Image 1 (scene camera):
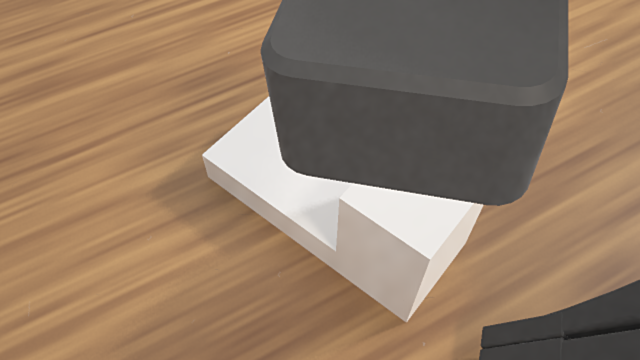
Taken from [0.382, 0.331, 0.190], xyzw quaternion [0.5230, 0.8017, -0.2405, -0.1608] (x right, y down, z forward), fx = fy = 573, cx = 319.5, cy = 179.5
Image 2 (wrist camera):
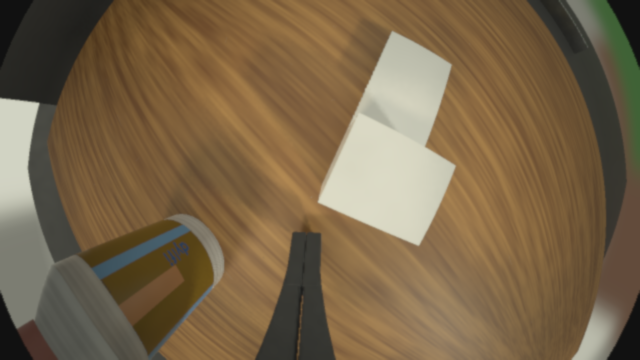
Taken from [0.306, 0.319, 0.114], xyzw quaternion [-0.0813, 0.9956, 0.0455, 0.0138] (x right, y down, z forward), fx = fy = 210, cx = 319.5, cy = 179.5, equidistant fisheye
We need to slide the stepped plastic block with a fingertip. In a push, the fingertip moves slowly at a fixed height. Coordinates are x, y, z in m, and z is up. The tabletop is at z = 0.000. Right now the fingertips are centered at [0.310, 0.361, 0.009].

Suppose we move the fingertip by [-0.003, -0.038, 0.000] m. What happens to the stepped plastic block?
It slides, and turns clockwise by about 10° (seen from above).

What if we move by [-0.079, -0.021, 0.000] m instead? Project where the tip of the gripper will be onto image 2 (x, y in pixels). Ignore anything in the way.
[447, 221]

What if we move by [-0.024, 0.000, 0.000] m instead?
[352, 246]

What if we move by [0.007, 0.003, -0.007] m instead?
[296, 237]

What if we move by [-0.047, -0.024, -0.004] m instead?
[398, 206]
